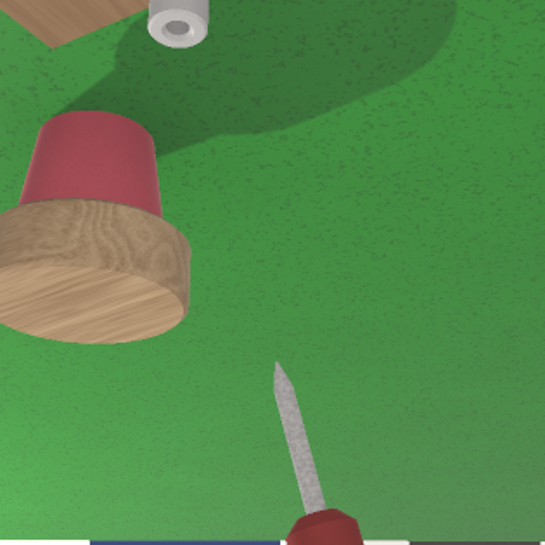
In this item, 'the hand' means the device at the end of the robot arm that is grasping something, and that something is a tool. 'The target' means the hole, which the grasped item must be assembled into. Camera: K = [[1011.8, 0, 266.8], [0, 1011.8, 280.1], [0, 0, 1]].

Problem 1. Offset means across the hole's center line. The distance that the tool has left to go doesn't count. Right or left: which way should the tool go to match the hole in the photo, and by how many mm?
Left, 14.7 mm

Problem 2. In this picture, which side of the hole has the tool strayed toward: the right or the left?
It has strayed toward the right.

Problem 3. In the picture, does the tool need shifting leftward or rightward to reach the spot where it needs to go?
It needs shifting leftward.

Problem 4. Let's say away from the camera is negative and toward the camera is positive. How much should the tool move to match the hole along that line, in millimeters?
+17.8 mm

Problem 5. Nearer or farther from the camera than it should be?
farther

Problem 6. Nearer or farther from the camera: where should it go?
nearer

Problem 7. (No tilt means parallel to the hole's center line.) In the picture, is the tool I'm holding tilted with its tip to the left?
Yes

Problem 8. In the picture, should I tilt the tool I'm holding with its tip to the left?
No
